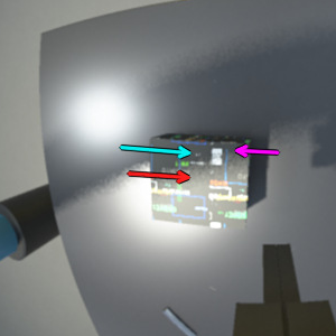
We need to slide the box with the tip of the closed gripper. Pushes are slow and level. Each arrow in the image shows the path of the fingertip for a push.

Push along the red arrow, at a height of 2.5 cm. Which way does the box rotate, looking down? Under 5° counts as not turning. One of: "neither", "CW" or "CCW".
neither
